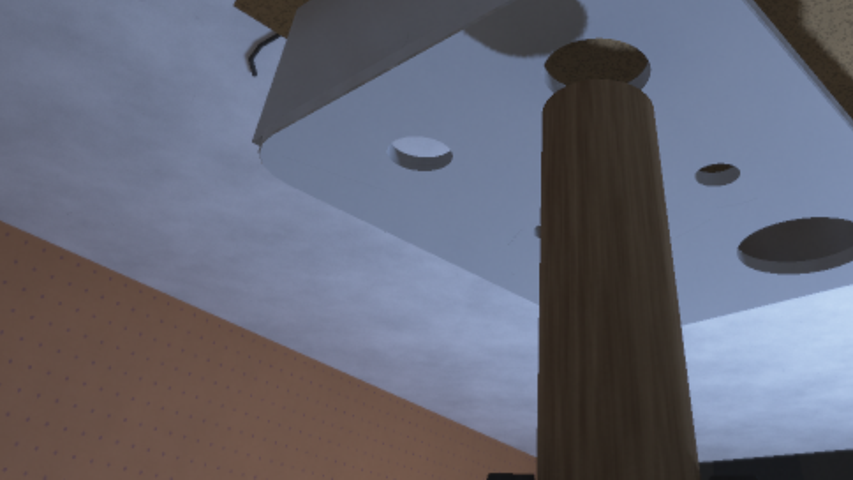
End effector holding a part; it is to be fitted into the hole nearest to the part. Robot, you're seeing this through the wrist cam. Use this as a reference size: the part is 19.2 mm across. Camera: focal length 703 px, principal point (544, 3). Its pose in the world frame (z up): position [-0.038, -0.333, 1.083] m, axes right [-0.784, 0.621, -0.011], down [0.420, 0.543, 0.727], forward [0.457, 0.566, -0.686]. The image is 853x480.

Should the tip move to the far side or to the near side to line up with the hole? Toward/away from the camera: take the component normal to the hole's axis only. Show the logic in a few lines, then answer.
Tip at (597, 115), hole at (596, 73)
Gap along the axis ≈ 9.7 mm
Pushed straight in, it lands at (595, 70)
Its miss has a component of 3.2 px to the near side
Scale that way ≈ 3.4 px/mm
Offset = 3.2 / 3.4 = 0.9 mm
Answer: Far side
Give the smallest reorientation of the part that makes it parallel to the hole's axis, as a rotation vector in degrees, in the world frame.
[-2, 2, 0]
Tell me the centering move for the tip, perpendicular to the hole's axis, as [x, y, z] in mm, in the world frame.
[0.4, 0.8, 0.0]
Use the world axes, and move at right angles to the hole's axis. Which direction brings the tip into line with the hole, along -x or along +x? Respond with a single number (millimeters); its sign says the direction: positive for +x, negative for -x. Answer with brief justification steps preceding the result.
Move right ≈ 0.1 mm, along [-0.83, 0.55, 0.00]
Move to the far side ≈ 0.9 mm, along [0.55, 0.83, 0.00]
x: 0.1 × -0.83 + 0.9 × 0.55 = 0.4 mm
Answer: 0.4
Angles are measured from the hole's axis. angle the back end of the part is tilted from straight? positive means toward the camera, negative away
+3°
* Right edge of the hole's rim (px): (650, 71)
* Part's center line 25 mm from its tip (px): (605, 254)
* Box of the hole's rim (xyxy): [542, 38, 650, 104]
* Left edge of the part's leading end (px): (542, 117)
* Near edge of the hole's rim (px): (594, 38)
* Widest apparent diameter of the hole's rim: 108 px
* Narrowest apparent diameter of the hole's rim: 66 px
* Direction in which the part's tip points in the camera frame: [0.01, -0.70, 0.72]
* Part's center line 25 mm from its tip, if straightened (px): (605, 258)
